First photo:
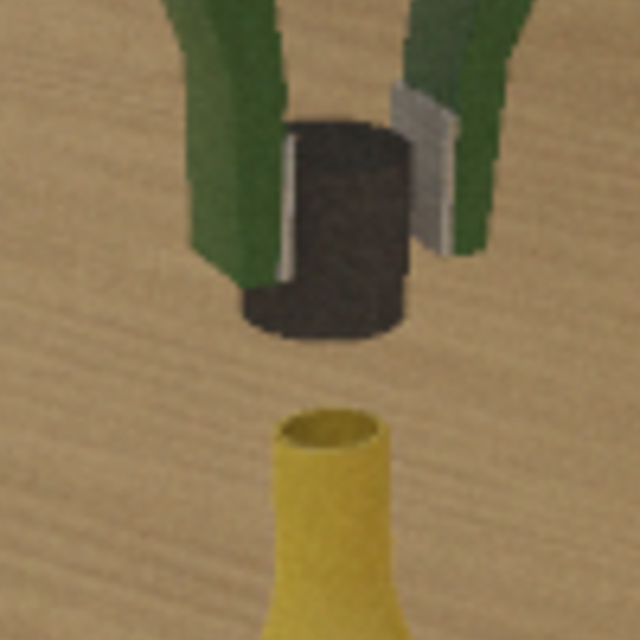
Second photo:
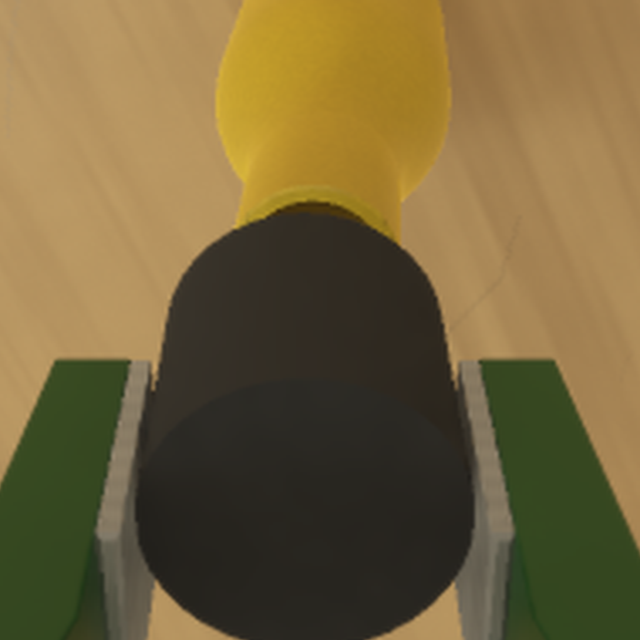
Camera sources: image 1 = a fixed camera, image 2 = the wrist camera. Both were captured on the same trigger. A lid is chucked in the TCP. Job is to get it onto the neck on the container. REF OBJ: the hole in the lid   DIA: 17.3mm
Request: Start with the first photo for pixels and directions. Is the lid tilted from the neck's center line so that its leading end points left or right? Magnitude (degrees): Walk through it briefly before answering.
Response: Leading end at (322, 313)
20 mm back along its center line: (329, 169)
If it were straight, that would be at (319, 169)
The difference has a component of 10.1 px right
At about 7.67 px/mm, that's 10.1 / 7.67 = 1.3 mm
Its rear end leans asin(1.3 / 20) = 4° that way, so its leading end points left
=> 4° left
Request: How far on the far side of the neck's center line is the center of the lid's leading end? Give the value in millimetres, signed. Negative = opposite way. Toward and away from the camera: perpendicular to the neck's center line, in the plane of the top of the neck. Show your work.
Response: The first photo: leading end at (322, 313), neck at (330, 428)
The second photo: leading end at (304, 335), neck at (314, 266)
Let g be the gap along the axis, d the offset away from the first photo's camera, and s the offset to the right in the first photo
s ≈ -0.7 mm
In the first photo it looks 15.1 mm out along the axis: 0.92 g + 0.38 d = 15.1
In the second photo it looks 5.5 mm out along the axis: 0.44 g - 0.84 d + 0.32 s = 5.5
Solving: g = 15.8 mm, d = 1.5 mm
=> +1.5
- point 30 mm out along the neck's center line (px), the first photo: (325, 214)
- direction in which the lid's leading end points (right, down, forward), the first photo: [-0.06, 0.97, 0.24]
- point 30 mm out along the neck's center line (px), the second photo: (292, 453)
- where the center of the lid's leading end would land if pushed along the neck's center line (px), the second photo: (314, 250)
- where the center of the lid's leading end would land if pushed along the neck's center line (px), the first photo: (325, 424)
